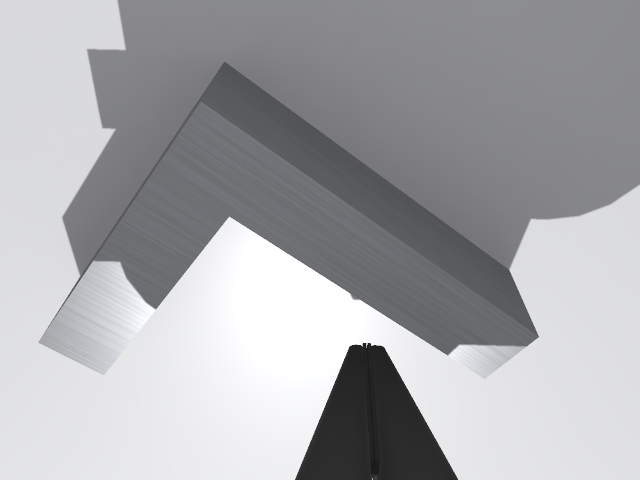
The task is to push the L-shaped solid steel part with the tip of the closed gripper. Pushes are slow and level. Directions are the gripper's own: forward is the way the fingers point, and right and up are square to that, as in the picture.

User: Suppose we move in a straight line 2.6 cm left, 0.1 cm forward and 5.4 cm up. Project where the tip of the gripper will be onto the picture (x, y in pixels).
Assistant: (241, 129)

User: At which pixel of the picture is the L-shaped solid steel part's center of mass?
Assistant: (274, 236)

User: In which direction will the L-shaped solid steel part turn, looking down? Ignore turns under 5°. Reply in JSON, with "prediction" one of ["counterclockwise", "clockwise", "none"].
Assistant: {"prediction": "counterclockwise"}

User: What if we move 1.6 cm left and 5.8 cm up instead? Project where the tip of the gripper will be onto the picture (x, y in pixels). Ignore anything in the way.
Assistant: (294, 111)
